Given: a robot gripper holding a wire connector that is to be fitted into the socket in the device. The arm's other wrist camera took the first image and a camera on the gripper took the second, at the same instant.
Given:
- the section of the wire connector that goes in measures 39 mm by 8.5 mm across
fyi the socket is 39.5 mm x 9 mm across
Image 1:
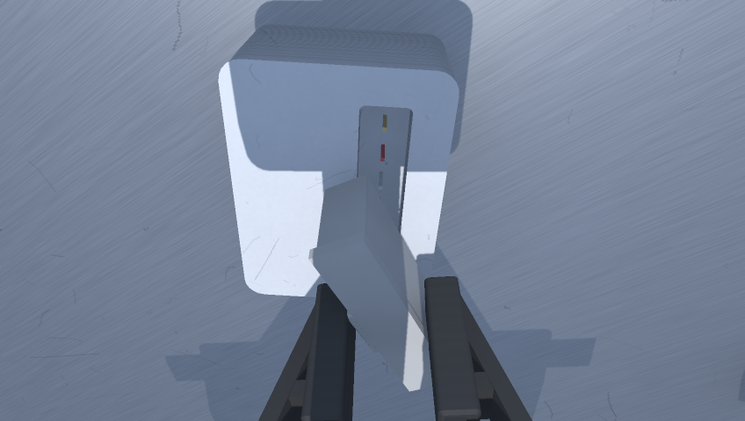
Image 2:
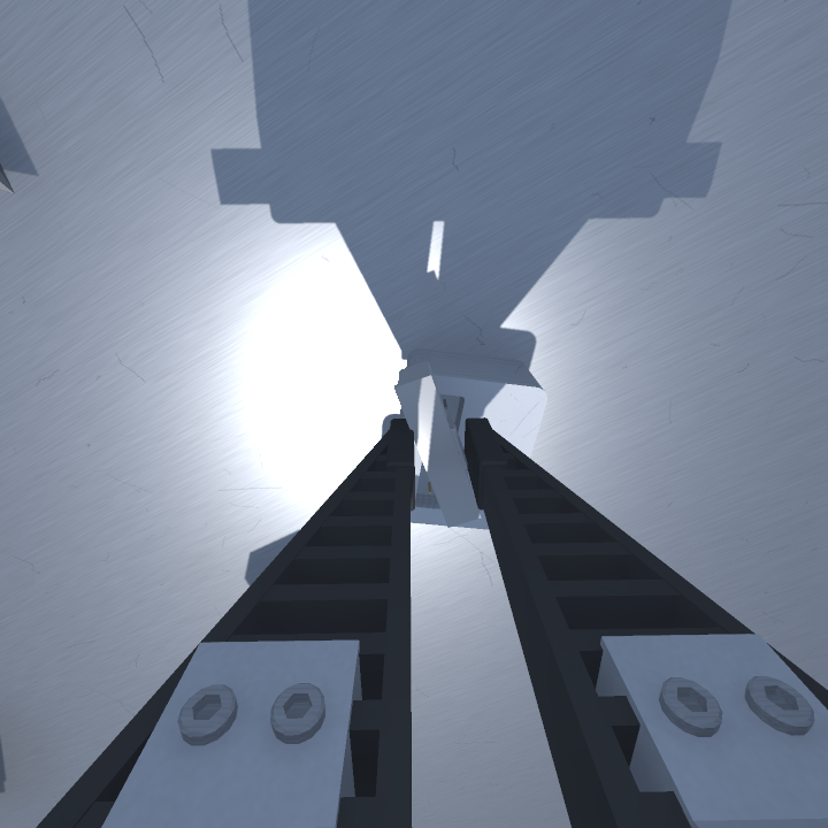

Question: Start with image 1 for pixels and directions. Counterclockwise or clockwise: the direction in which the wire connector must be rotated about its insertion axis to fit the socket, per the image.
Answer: clockwise

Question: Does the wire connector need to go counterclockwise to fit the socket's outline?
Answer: No

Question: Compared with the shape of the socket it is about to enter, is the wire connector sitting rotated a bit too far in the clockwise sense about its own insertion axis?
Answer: No

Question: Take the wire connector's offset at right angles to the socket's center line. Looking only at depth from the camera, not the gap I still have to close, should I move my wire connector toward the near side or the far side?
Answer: Toward the near side.

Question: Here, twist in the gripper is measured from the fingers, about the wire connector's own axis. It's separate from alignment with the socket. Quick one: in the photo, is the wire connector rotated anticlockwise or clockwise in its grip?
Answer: It's rotated anticlockwise in its grip.

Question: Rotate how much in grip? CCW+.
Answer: -19°

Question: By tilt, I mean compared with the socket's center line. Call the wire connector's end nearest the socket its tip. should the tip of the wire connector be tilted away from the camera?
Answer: yes

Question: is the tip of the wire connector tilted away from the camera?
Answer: no

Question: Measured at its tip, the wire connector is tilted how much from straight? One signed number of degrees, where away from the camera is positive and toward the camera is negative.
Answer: -6°

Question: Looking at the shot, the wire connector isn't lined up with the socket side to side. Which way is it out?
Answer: Right

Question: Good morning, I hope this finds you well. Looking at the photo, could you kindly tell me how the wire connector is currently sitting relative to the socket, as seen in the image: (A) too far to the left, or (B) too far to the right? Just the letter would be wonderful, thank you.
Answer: B
